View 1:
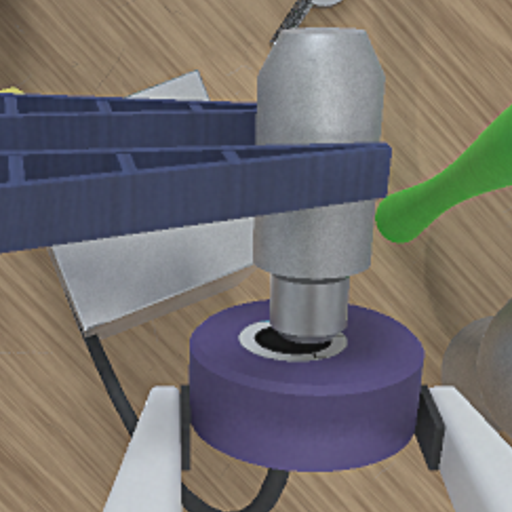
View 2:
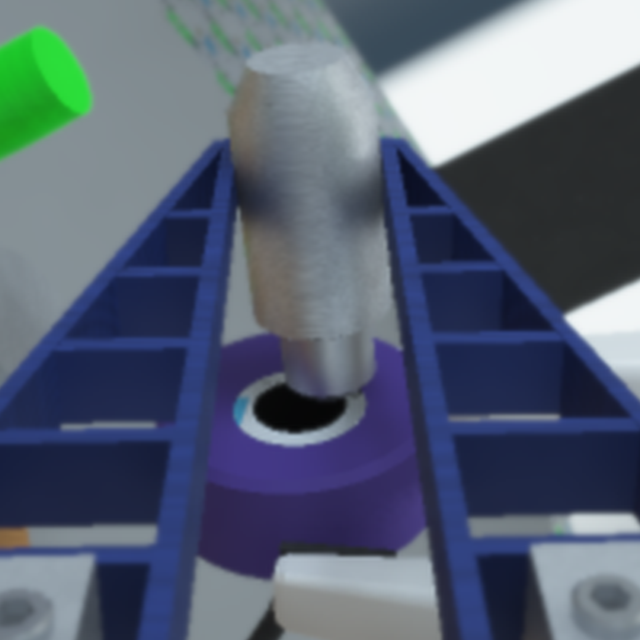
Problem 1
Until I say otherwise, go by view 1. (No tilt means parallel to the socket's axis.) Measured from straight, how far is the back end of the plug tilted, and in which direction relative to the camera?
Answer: 2.5°, away from the camera

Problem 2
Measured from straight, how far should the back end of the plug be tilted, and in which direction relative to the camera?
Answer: 2.5°, toward the camera

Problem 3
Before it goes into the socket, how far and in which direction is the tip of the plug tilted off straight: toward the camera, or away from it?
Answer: 2.5° toward the camera

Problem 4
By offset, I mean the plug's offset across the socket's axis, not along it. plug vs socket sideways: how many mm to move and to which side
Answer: 2.6 mm, left

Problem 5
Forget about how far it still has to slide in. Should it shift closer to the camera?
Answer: No

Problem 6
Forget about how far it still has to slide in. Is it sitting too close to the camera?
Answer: Yes

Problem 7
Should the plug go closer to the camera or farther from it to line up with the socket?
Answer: Farther
